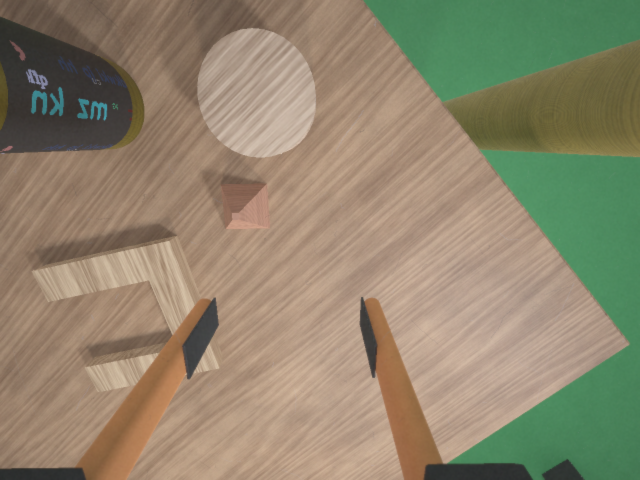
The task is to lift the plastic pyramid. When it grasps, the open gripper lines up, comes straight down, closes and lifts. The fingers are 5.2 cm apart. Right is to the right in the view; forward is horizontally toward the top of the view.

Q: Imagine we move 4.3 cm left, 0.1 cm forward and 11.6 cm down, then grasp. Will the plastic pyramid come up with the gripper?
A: Yes.

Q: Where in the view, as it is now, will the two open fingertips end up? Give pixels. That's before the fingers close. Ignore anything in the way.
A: (206, 225) and (279, 225)

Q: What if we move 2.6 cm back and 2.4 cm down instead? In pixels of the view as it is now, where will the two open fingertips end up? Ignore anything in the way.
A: (238, 333) and (350, 332)

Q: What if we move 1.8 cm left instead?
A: (169, 311) and (312, 311)
